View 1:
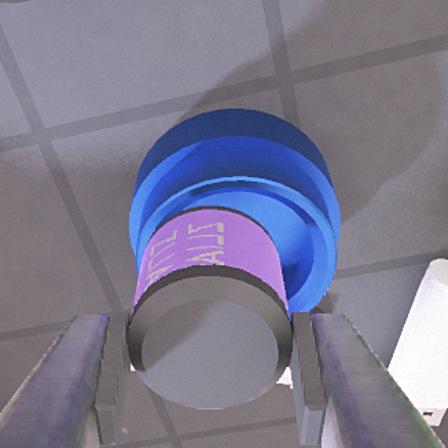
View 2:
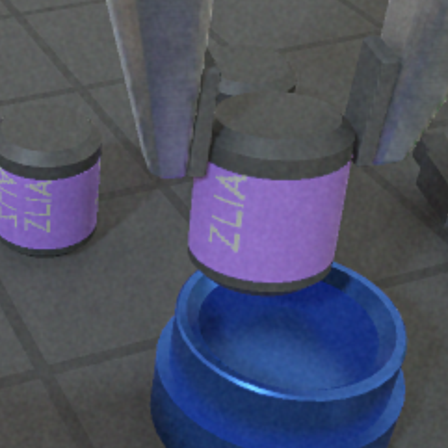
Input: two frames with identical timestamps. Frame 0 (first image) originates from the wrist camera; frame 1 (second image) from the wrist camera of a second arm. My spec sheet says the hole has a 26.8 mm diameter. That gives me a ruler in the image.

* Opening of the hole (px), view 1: (236, 266)
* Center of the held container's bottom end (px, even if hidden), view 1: (211, 261)
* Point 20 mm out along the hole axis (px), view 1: (240, 350)
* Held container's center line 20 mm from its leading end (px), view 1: (210, 336)
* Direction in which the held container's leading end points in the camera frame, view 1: [0.01, -0.50, 0.87]
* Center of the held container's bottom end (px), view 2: (257, 265)
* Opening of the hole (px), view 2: (289, 317)
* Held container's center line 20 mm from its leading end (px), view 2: (273, 142)
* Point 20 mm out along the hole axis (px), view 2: (316, 208)
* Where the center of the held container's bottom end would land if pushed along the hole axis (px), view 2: (251, 295)
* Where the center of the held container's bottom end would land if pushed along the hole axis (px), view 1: (211, 239)
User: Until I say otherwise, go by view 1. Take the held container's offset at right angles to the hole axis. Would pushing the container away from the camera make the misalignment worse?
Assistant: No
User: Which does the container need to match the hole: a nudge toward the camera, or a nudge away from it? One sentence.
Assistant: It needs a nudge away from the camera.
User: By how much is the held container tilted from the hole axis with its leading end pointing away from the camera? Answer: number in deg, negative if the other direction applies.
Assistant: +8
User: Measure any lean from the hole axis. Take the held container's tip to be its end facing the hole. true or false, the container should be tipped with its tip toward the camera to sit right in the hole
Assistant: true
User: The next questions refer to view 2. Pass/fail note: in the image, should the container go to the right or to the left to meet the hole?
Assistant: To the right
